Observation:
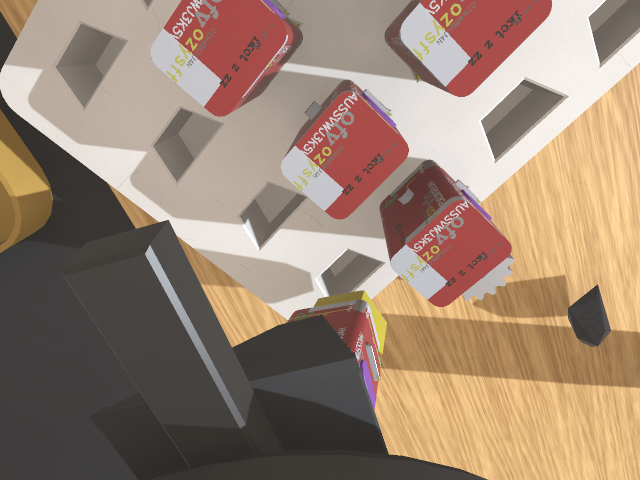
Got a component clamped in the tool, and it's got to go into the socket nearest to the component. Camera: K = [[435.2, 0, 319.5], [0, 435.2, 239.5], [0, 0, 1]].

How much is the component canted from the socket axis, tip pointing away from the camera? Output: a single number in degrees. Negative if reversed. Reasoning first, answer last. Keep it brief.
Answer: Tip at [347, 305]
10 mm back along its center line: [343, 316]
If it were straight, that would be at [347, 321]
The difference has a component of 4.4 px nearer to the camera
At about 2.45 px/mm, that's 4.4 / 2.45 = 1.8 mm
Its back end leans asin(1.8 / 10) = 10° that way, so its tip points further from the camera
Final answer: 10

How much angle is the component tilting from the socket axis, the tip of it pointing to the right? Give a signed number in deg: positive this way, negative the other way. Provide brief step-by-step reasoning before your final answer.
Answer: Tip at [347, 305]
10 mm back along its center line: [343, 316]
If it were straight, that would be at [347, 321]
The difference has a component of 4.4 px to the left
At about 2.92 px/mm, that's 4.4 / 2.92 = 1.5 mm
Its back end leans asin(1.5 / 10) = 9° that way, so its tip points to the right
Final answer: 9

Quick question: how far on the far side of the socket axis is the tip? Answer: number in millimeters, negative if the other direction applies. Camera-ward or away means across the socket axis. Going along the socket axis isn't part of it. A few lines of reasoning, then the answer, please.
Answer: Tip at [347, 305], socket at [344, 275]
Gap along the axis ≈ 10.1 mm
Pushed straight in, it lands at [347, 291]
Its miss has a component of 15.9 px further from the camera
Scale that way ≈ 2.29 px/mm
Offset = 15.9 / 2.29 = 6.9 mm
Final answer: 6.9

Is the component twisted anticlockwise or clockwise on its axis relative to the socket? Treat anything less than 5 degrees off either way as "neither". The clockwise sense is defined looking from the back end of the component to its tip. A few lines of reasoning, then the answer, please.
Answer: Across its tip, its midline runs from [322, 310] to [373, 301]
Matched to the socket, that would run from [329, 322] to [366, 288]
So it's rolled about 32° clockwise
Final answer: Clockwise

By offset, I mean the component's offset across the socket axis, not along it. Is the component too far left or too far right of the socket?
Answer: right
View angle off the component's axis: 23 degrees
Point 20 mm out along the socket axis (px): [344, 304]
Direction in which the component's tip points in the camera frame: [0.20, -0.23, 0.95]
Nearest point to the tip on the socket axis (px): [344, 289]
